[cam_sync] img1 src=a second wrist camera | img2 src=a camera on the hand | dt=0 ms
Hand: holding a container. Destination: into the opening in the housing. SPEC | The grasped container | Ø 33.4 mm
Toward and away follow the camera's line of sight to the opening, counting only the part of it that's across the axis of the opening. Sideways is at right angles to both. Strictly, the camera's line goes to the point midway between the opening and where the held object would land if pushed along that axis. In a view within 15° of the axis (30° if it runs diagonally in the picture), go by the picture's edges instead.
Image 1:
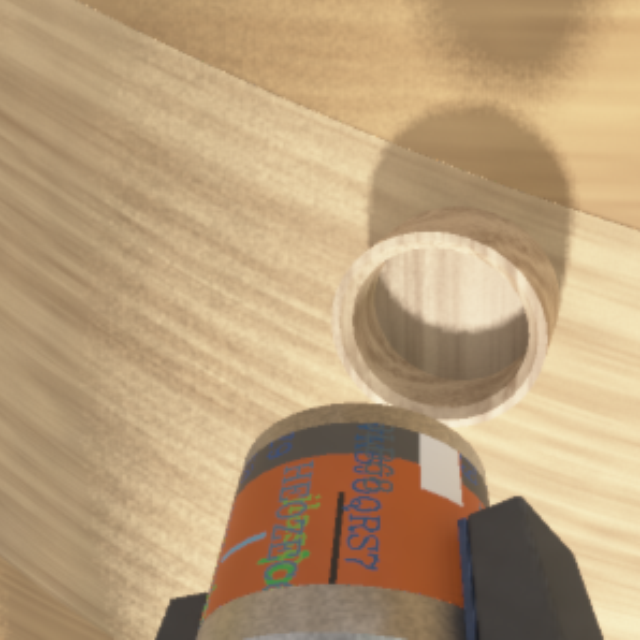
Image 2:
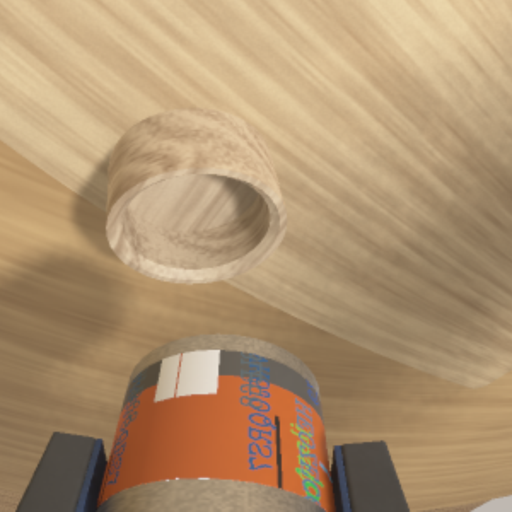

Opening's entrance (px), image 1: (435,334)
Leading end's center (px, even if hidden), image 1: (364,479)
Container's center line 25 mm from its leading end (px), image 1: (355,611)
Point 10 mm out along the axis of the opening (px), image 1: (421,353)
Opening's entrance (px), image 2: (197,231)
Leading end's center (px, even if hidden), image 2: (223,392)
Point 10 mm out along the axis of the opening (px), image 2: (201,263)
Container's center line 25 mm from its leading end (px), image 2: (217,498)
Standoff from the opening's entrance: 46.5 mm
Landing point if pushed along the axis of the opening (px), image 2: (199,216)
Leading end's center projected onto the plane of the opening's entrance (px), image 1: (446,358)

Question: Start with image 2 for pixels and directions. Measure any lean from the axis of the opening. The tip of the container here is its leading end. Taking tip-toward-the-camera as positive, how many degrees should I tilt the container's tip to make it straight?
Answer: 19 degrees

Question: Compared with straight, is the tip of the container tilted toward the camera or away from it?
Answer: The tip is tilted 19° away from the camera.

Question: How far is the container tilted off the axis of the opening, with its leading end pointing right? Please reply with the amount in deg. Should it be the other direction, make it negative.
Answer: 8

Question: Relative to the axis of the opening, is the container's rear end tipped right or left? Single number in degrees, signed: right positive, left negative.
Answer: -8

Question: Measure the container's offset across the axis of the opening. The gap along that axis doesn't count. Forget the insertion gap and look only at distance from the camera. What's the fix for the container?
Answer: Move it away from the camera.

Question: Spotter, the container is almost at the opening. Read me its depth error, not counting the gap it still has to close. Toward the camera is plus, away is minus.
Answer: +5.5 mm
